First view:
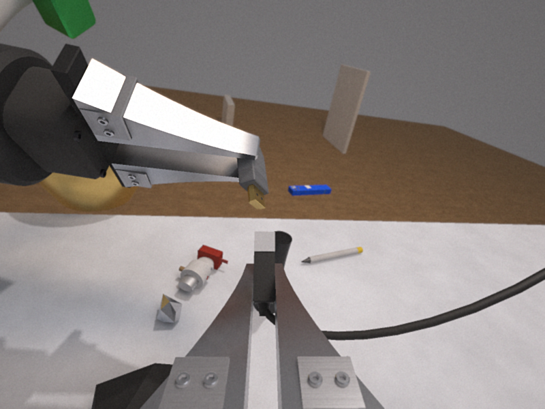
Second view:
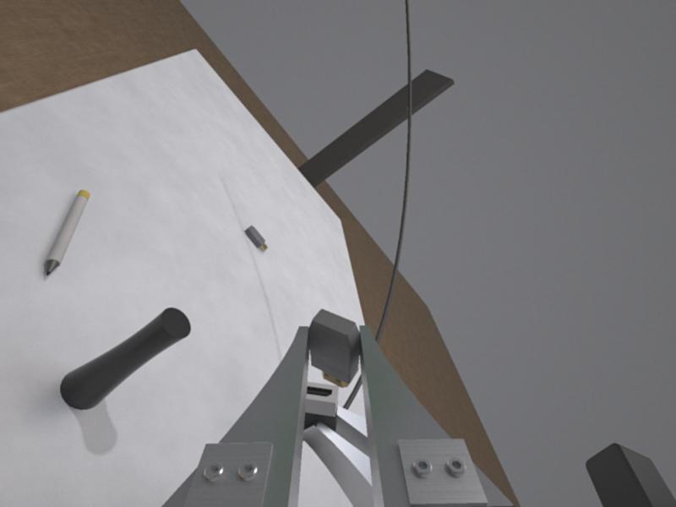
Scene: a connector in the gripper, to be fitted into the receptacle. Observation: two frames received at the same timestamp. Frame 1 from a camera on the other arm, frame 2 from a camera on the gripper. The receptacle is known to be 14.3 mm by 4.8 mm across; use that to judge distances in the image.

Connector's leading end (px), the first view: [256, 205]
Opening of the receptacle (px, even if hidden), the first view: [264, 236]
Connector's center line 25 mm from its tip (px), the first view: [251, 164]
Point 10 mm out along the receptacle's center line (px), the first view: [264, 218]
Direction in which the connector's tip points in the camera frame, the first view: [0.13, 0.91, -0.39]
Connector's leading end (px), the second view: [334, 379]
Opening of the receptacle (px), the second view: [317, 391]
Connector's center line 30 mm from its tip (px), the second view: [334, 335]
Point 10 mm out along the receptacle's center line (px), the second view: [317, 377]
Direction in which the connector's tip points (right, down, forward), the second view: [0.01, 0.81, 0.59]
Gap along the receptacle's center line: 14.7 mm
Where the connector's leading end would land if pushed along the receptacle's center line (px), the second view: [333, 401]
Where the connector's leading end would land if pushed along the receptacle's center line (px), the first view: [255, 232]
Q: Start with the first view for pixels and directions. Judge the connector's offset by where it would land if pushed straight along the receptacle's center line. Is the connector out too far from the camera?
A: No
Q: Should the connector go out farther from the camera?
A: Yes
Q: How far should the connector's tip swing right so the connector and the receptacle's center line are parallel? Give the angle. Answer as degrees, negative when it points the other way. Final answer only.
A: -7.3
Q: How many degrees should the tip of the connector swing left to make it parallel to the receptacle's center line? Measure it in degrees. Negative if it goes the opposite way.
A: 7.3
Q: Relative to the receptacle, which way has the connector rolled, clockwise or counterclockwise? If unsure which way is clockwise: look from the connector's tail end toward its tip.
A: Clockwise
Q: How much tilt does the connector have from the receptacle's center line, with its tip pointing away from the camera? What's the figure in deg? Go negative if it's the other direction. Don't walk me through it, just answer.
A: -1.9
